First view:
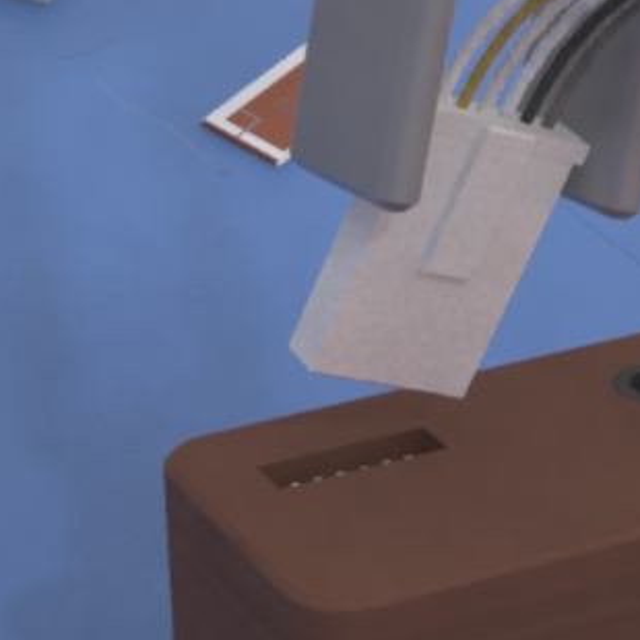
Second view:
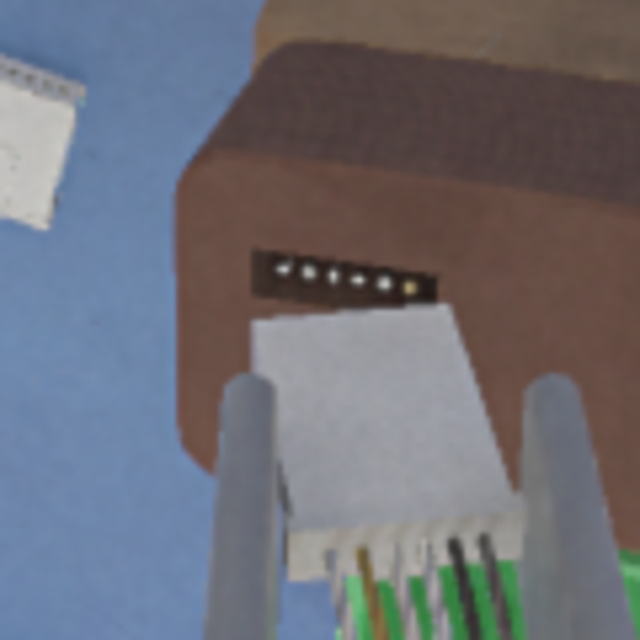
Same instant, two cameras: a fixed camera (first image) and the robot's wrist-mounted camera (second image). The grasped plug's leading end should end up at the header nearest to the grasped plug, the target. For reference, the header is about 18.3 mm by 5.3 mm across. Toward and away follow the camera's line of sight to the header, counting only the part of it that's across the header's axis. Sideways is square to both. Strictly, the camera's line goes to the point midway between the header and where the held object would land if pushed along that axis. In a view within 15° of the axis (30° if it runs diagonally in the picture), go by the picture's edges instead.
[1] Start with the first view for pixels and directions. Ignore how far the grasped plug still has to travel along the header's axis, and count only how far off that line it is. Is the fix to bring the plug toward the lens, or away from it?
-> Toward the lens, 1.2 mm.

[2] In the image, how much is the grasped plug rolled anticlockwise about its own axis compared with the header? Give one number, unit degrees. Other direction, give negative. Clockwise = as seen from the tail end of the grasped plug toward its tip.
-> +1

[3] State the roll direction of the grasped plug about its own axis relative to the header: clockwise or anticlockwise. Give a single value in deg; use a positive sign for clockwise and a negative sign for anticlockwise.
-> -1

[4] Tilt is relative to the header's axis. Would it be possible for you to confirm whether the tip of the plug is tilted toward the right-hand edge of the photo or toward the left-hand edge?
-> It is tilted toward the left-hand edge.

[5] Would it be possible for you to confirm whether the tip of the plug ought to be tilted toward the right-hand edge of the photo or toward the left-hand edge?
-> It ought to be tilted toward the right-hand edge.

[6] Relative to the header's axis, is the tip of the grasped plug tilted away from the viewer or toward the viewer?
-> Toward

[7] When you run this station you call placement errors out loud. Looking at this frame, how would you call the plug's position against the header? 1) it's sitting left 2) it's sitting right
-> 2

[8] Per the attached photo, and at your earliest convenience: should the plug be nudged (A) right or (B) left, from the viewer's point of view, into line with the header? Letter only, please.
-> B
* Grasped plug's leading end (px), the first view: (375, 374)
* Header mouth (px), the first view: (352, 457)
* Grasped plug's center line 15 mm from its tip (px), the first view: (437, 238)
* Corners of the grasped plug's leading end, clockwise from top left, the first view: (287, 348), (437, 375), (461, 400), (309, 373)
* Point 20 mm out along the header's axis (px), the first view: (348, 269)
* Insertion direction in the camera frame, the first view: [0.08, 0.90, 0.44]
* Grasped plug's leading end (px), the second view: (349, 332)
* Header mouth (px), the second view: (342, 285)
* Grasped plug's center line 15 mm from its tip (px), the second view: (379, 440)
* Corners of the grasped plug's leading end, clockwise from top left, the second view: (251, 318), (448, 302), (444, 345), (252, 361)
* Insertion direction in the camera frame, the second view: [0.24, -0.58, 0.78]
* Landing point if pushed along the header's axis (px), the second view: (369, 288)
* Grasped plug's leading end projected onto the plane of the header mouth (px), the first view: (376, 451)
